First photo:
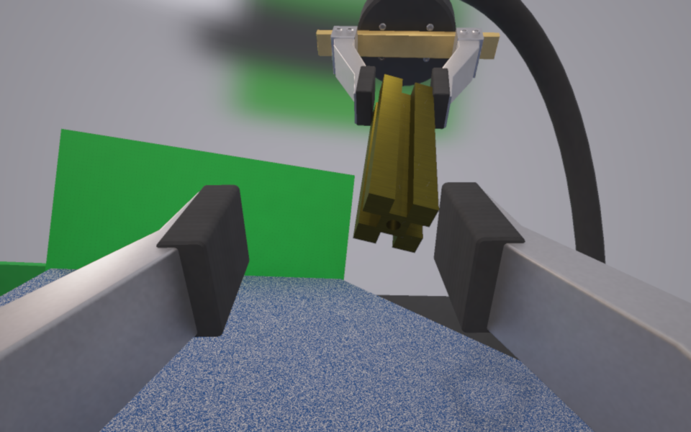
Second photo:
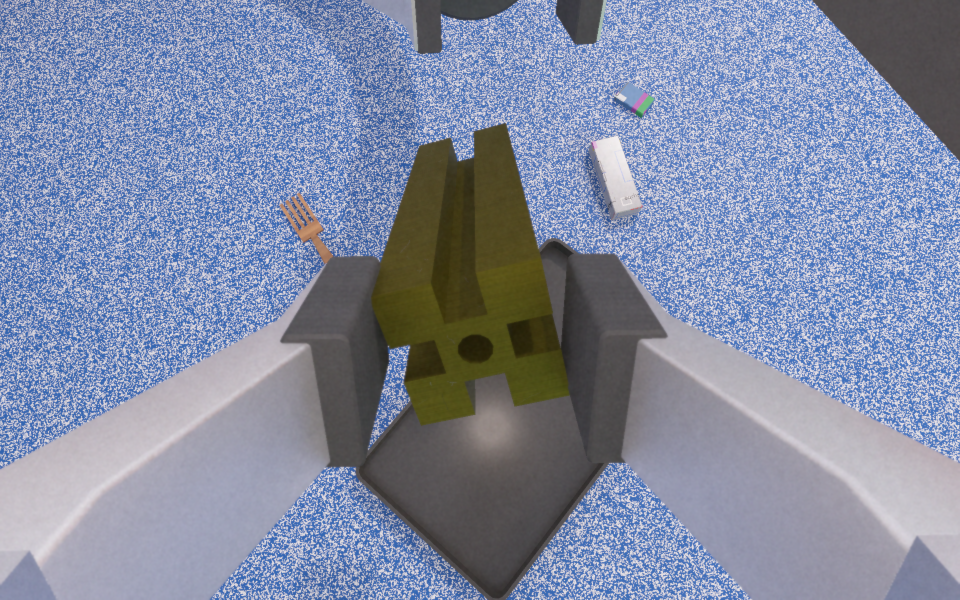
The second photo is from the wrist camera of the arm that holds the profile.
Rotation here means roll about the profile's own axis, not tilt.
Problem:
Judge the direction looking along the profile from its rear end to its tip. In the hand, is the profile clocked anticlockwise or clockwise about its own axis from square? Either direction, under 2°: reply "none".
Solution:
anticlockwise

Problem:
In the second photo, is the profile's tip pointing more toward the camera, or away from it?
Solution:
away

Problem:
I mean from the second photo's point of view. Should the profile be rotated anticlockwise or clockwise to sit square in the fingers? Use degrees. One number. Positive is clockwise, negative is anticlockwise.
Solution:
14.0
